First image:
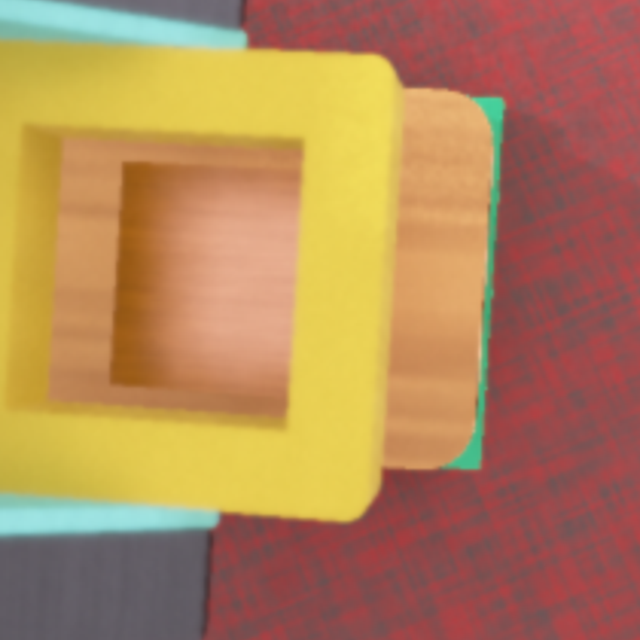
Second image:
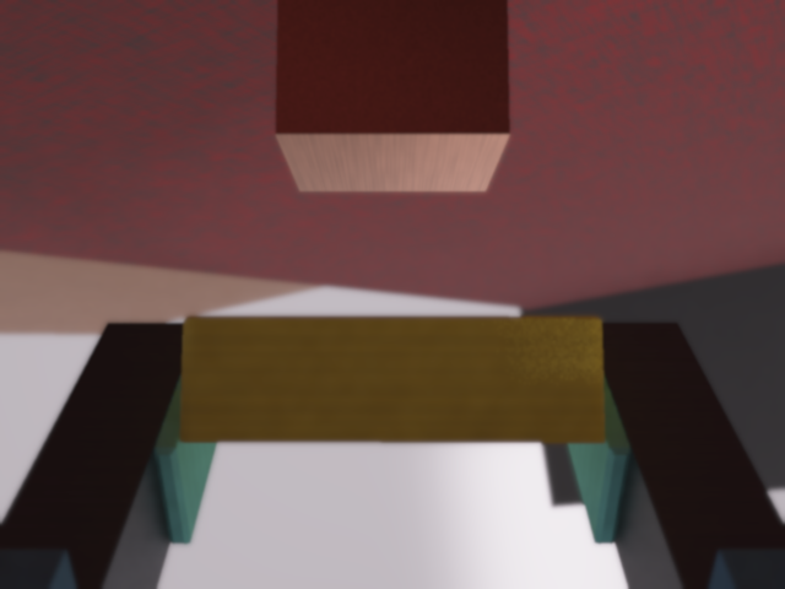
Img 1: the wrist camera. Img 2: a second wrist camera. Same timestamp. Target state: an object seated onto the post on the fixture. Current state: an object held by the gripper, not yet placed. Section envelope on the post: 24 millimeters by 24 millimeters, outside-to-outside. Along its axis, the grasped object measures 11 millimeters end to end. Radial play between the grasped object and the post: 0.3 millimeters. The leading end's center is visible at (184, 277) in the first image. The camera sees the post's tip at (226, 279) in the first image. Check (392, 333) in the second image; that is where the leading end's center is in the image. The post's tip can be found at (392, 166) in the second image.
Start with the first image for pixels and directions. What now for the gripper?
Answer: It's lined up and straight, so push it straight on.
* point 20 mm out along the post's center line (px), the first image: (182, 277)
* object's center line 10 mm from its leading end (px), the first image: (157, 275)
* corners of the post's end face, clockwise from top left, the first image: (122, 160), (345, 172), (331, 401), (108, 385)
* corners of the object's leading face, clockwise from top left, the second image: (179, 314), (606, 315), (536, 345), (248, 345)
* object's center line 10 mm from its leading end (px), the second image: (392, 422)
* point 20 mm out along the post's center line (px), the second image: (392, 339)
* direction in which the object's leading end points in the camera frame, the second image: [0.00, -0.99, 0.13]
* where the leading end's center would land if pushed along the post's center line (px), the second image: (392, 166)
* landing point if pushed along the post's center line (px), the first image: (226, 279)
